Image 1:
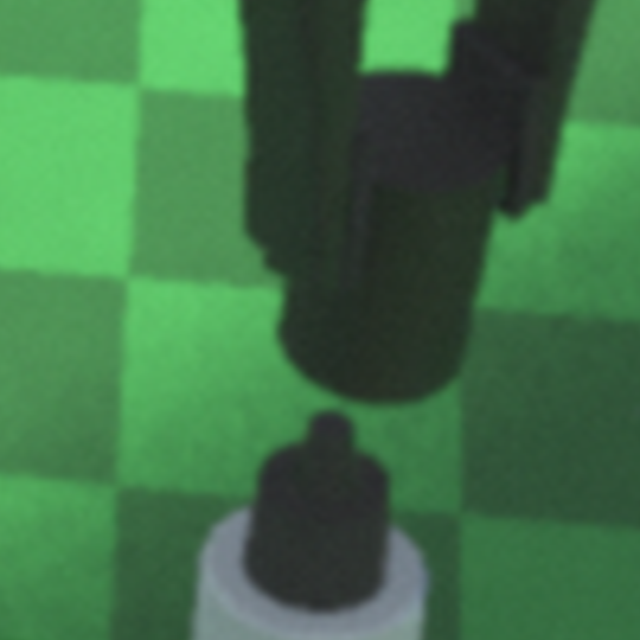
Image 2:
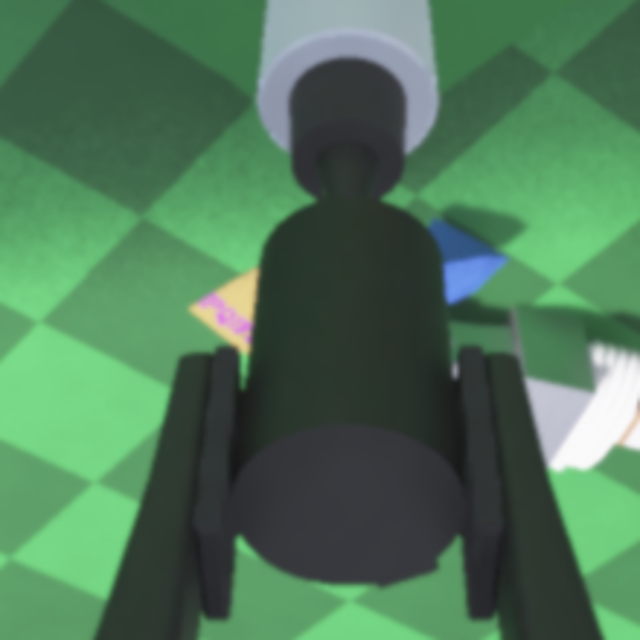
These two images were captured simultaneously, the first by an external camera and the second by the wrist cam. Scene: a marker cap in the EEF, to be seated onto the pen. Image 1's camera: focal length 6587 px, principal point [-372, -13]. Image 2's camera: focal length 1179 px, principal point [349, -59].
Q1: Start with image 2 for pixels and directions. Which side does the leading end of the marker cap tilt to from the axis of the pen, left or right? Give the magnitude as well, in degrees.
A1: right, 1°
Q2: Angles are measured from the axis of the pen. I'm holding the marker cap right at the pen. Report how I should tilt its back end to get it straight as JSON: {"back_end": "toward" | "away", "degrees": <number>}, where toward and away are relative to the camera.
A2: {"back_end": "away", "degrees": 5}
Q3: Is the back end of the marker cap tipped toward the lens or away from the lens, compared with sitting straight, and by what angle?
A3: Toward the lens, 5°
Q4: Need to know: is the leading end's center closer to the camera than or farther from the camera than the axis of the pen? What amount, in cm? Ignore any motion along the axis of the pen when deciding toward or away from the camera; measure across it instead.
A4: closer, 0.5 cm
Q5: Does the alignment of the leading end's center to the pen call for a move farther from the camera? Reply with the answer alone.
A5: yes
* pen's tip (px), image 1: [331, 423]
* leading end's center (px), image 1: [369, 344]
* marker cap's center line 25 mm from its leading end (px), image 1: [409, 156]
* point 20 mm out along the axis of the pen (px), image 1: [350, 269]
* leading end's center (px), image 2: [351, 268]
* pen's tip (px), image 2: [347, 209]
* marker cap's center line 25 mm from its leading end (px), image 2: [348, 471]
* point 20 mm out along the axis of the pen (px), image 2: [347, 348]
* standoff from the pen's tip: 1.4 cm
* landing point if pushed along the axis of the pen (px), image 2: [351, 178]
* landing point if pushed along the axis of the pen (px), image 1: [356, 448]
